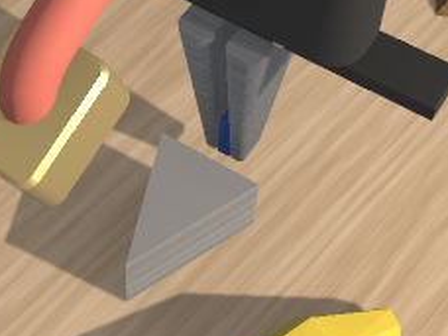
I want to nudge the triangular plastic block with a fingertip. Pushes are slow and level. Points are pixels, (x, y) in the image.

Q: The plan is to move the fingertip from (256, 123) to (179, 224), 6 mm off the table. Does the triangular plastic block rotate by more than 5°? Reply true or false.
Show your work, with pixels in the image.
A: In the image, it goes mostly down.
The center of mass is at (181, 211). Projected to the push's height, it's at (181, 221).
The push's line passes through the center of mass.
Pushing down, through the center of mass, slides it with almost no turn.
Answer: false
